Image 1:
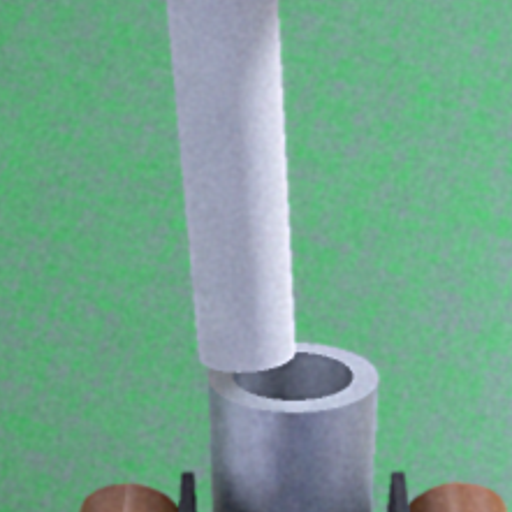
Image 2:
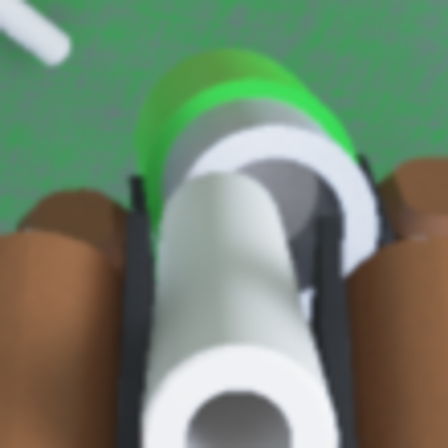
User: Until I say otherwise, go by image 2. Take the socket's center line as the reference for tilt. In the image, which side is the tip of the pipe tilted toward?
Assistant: Right
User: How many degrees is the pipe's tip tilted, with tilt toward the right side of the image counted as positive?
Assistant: 3.3°
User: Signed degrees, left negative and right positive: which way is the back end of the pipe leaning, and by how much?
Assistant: -3.3°
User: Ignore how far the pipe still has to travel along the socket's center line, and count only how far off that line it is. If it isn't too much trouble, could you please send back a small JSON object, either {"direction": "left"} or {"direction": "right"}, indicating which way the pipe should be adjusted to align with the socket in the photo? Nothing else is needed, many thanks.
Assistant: {"direction": "right"}
